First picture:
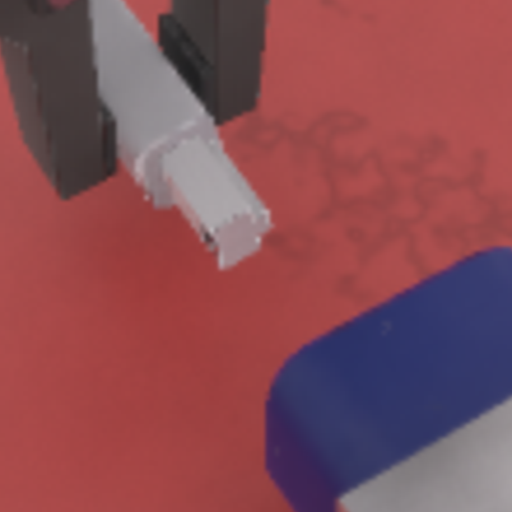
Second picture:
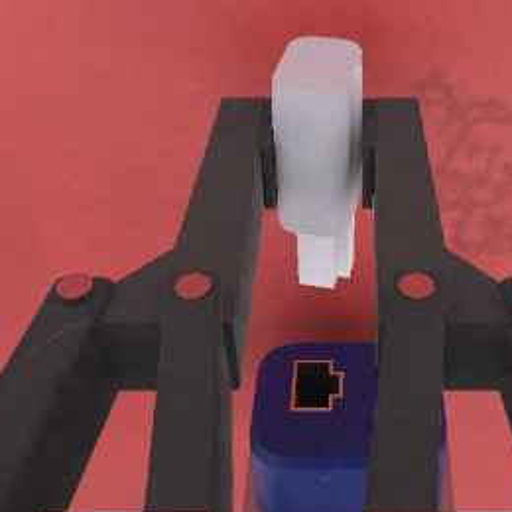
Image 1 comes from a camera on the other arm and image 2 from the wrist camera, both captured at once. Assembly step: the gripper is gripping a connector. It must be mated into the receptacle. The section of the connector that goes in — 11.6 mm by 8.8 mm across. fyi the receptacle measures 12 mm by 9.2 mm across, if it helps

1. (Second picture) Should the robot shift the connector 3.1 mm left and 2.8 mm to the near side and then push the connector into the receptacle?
No. Swing the connector's rear end 2° to the far side, pivoting on its tip. Turn it 10° counterclockwise, as seen from its rear end. Then make that move, and slide it straight in.

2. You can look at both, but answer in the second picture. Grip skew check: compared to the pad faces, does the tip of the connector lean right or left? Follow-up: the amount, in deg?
0°
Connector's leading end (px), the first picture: [237, 240]
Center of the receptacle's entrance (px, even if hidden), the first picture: [338, 396]
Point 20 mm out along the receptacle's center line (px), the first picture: [257, 288]
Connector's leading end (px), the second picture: [323, 265]
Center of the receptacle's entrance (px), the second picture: [312, 384]
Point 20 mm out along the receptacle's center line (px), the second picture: [309, 315]
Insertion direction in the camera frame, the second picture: [0.00, 0.82, 0.57]
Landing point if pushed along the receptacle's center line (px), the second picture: [326, 373]
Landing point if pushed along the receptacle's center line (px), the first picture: [355, 398]

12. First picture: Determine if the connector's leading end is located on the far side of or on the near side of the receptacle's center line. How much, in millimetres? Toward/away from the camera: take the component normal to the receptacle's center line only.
3.8 mm to the far side

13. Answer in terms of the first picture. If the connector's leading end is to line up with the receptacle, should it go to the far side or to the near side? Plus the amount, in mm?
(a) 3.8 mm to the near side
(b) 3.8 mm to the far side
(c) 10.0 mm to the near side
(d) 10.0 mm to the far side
a
